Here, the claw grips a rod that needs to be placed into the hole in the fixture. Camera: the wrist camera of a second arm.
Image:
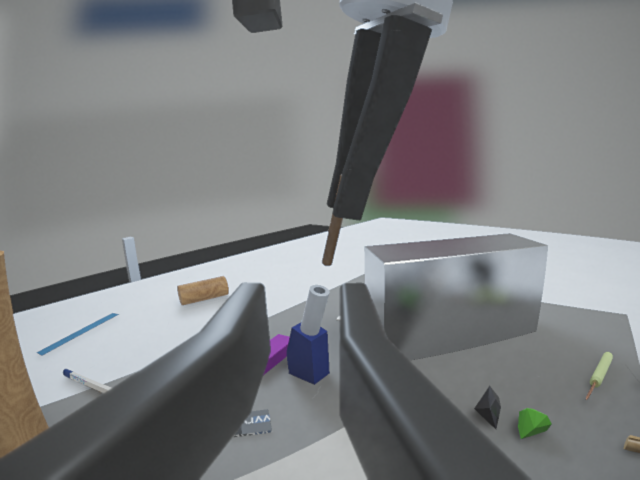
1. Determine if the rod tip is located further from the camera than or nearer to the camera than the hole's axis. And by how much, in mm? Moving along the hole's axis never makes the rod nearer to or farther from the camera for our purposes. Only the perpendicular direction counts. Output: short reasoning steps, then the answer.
Tip at [326, 264], hole at [319, 290]
Gap along the axis ≈ 21.8 mm
Pushed straight in, it lands at [320, 290]
Its miss has a component of 0.3 px further from the camera
Scale that way ≈ 0.71 px/mm
Offset = 0.3 / 0.71 = 0.4 mm
Final answer: Further, 0.4 mm
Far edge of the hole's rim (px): [320, 287]
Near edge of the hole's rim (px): [318, 293]
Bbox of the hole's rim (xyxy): [313, 286, 325, 293]
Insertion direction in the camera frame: [-0.21, 0.89, 0.40]
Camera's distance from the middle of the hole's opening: 25.2 cm
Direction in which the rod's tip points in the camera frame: [-0.19, 0.89, 0.40]
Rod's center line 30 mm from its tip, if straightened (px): [336, 226]
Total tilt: 1°
